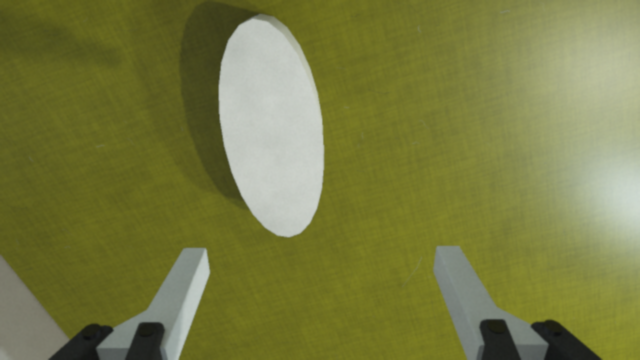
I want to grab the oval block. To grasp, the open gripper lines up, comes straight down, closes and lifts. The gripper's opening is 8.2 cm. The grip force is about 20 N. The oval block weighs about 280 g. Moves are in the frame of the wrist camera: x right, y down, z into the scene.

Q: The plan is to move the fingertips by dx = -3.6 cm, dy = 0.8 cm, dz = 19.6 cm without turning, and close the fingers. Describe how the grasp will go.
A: A finger catches its edge, and pushes it aside.
